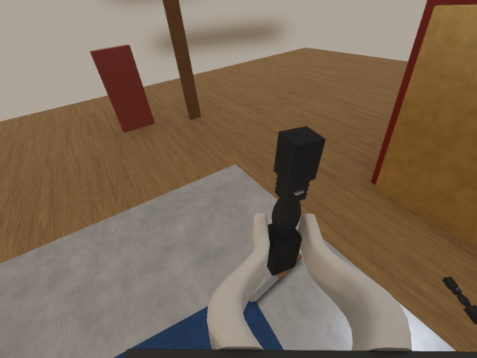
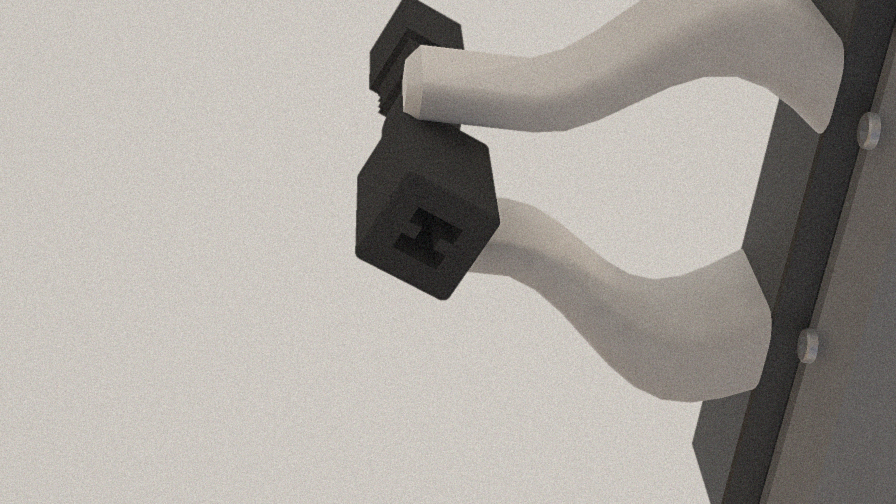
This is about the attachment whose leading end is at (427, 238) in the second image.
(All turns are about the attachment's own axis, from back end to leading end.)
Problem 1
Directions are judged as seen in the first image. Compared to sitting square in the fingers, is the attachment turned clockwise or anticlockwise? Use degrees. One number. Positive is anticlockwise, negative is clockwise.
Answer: +24

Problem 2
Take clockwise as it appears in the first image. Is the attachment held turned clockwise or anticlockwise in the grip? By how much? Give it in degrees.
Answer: 24° anticlockwise

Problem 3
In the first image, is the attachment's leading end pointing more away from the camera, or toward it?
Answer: away

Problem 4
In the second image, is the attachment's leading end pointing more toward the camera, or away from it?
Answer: toward

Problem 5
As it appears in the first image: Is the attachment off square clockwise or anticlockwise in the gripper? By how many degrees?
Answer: 24° anticlockwise

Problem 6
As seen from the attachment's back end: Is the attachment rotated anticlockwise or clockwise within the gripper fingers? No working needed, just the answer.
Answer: anticlockwise
